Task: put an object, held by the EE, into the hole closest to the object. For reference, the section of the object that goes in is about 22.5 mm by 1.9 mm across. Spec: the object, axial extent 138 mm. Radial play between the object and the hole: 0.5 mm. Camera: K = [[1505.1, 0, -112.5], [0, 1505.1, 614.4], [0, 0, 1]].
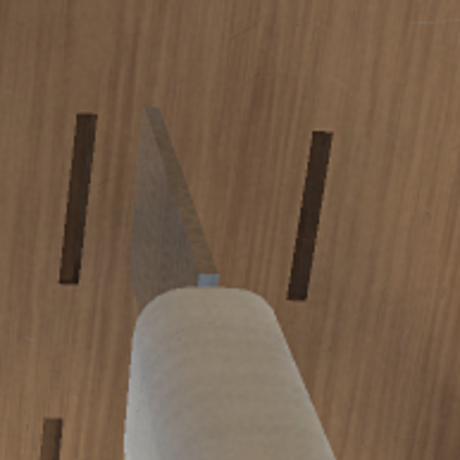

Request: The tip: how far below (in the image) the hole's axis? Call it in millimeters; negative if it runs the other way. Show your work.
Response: Tip at [139, 176], hole at [77, 200]
Gap along the axis ≈ 6.0 mm
Pushed straight in, it lands at [132, 174]
Its miss has a component of 26.1 px up in the image
Scale that way ≈ 7.34 px/mm
Offset = 26.1 / 7.34 = 3.6 mm
Final answer: -3.6
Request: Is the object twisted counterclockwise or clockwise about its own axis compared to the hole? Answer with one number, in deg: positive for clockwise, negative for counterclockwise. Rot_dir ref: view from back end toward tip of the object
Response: -4
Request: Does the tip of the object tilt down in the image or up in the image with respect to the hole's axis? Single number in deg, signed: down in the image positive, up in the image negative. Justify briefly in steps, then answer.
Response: Tip at [139, 176]
50 mm back along its center line: [177, 312]
If it were straight, that would be at [223, 201]
The difference has a component of 113.3 px down in the image
At about 9.5 px/mm, that's 113.3 / 9.5 = 11.9 mm
Its back end leans asin(11.9 / 50) = 14° that way, so its tip points up in the image
Final answer: -14
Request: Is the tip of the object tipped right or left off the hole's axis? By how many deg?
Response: right, 4°
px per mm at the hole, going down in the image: 7.3
